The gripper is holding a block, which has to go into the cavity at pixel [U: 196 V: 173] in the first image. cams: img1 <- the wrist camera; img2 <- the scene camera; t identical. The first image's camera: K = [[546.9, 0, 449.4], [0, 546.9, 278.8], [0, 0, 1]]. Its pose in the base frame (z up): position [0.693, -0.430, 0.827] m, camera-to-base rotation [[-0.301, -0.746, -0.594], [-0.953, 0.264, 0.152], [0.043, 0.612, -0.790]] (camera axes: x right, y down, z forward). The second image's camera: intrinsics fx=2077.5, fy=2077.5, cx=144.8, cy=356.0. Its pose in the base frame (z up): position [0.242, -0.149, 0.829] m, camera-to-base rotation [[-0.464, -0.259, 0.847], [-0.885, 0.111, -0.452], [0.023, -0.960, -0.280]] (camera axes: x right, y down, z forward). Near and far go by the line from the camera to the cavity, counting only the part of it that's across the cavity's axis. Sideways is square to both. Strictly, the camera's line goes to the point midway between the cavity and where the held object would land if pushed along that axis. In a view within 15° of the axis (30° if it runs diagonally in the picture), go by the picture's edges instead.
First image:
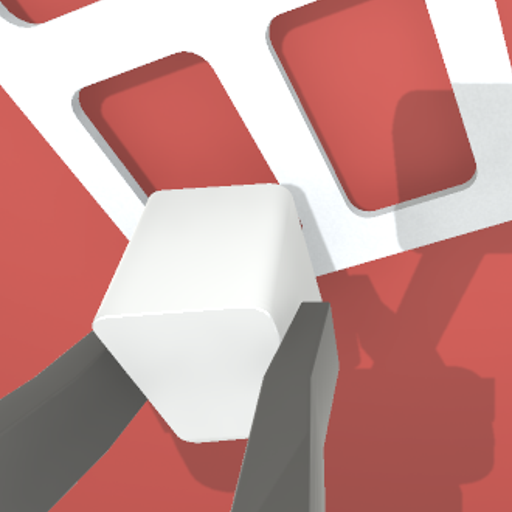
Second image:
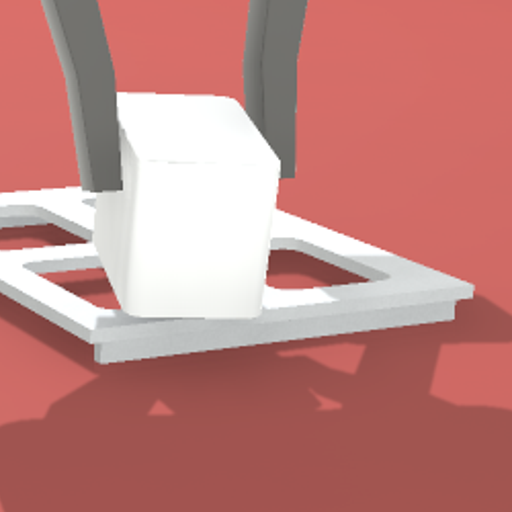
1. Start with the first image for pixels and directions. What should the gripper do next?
Tilt the block's rear end 8 deg to the left and 6 deg nearer to the camera, pivoting on its leading end. Twist it 16 deg anticlockwise, as seen from its rear end. Move the block 19 mm to the left and 12 mm nearer to the camera. Then guide it straight in.
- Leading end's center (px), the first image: [246, 262]
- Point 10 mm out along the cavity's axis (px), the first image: [181, 194]
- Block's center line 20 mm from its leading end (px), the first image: [231, 327]
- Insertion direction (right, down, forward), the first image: [-0.04, -0.61, 0.79]
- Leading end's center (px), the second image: [173, 276]
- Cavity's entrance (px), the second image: [121, 279]
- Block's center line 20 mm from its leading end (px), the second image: [183, 191]
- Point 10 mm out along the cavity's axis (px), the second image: [122, 237]
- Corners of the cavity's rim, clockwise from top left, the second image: [15, 263], [136, 251], [234, 297], [105, 311]
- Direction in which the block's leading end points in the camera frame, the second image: [-0.10, 0.90, 0.42]
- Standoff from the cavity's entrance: 6 mm
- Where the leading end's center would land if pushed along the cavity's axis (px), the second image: [173, 302]
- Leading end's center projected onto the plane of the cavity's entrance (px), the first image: [252, 248]
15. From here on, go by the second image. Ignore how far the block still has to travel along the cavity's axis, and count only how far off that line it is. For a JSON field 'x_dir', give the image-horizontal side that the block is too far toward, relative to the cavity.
right
